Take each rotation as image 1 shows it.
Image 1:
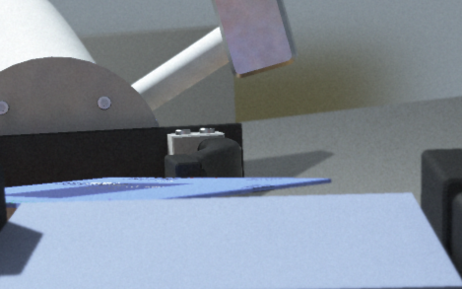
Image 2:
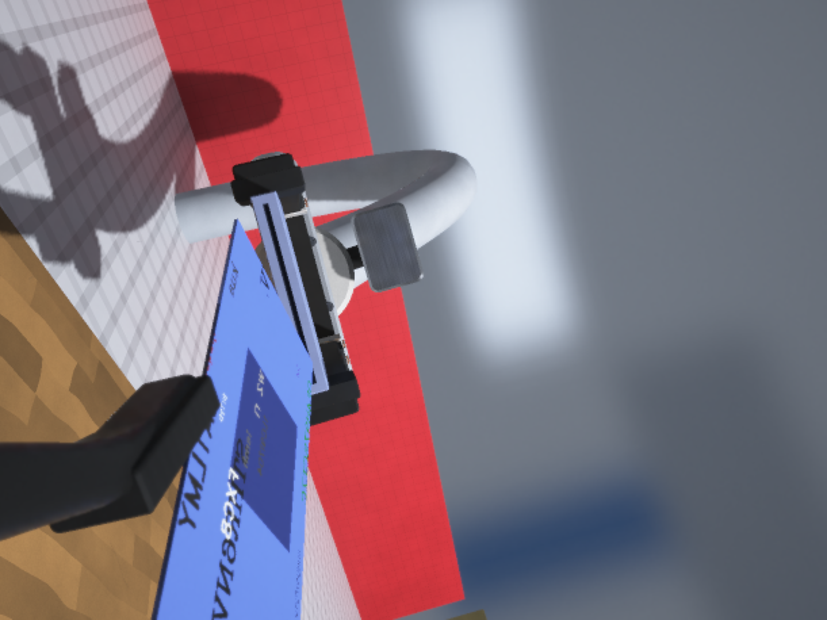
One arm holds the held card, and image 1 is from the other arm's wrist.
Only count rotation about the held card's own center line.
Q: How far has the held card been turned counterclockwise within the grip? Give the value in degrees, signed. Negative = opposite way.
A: 1
